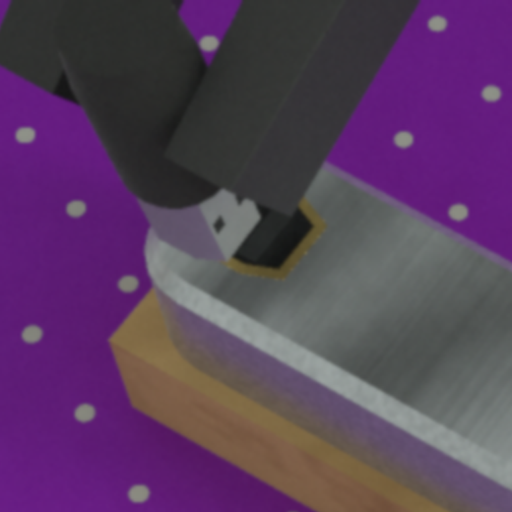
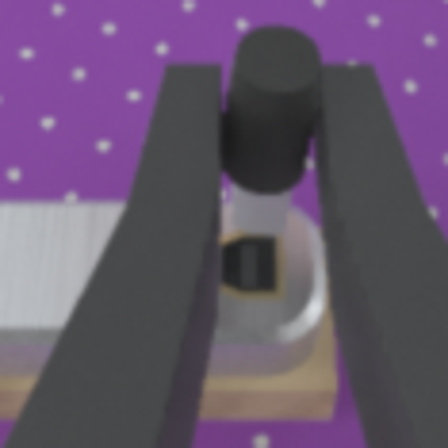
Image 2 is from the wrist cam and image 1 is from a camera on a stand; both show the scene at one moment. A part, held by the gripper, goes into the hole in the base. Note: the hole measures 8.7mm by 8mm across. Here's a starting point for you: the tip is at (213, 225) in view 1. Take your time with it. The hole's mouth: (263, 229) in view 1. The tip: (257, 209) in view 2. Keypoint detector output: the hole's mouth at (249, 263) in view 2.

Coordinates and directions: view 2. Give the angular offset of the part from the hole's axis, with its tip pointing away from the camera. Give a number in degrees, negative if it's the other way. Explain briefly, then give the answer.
If it were straight, the part would be seen about 26° from end-on
It's seen about 32° from end-on
Its rear end leans 32 - 26 = 6° away from the camera, so its tip points toward the camera
So: -6

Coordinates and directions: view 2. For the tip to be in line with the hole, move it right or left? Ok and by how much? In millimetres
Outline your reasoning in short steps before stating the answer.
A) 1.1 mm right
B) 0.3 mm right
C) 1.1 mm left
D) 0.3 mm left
Tip at (257, 209), hole at (249, 263)
Gap along the axis ≈ 6.6 mm
Pushed straight in, it lands at (256, 230)
Its miss has a component of 7.4 px right
Scale that way ≈ 7.0 px/mm
Offset = 7.4 / 7.0 = 1.1 mm
So: C

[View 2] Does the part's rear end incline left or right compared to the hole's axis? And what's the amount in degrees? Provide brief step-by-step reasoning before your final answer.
Tip at (257, 209)
30 mm back along its center line: (275, 75)
If it were straight, that would be at (259, 94)
The difference has a component of 16.0 px right
At about 8.43 px/mm, that's 16.0 / 8.43 = 1.9 mm
Its rear end leans asin(1.9 / 30) = 4° that way, so its tip points left
So: 4 degrees right

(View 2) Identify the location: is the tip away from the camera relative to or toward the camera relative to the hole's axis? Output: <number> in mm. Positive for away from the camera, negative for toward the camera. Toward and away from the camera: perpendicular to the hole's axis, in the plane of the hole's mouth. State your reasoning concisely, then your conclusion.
View 2: tip at (257, 209), hole at (249, 263)
View 1: tip at (213, 225), hole at (263, 229)
Let g be the gap along the axis, d the offset away from view 2's camera, and s the offset to the right in view 2
s ≈ 1.1 mm
In view 2 it looks 7.3 mm out along the axis: 0.4 g + 0.92 d - 0.01 s = 7.3
In view 1 it looks 1.4 mm out along the axis: 0.55 g - 0.56 d + 0.62 s = 1.4
Solving: g = 6.5 mm, d = 5.1 mm
So: +5.1
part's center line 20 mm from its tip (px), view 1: (157, 111)
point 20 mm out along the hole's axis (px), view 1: (235, 112)
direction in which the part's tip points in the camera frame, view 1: [0.03, 0.39, 0.92]
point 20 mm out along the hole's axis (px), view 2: (249, 198)
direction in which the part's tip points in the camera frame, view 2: [-0.06, 0.69, 0.72]
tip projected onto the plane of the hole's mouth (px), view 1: (223, 261)
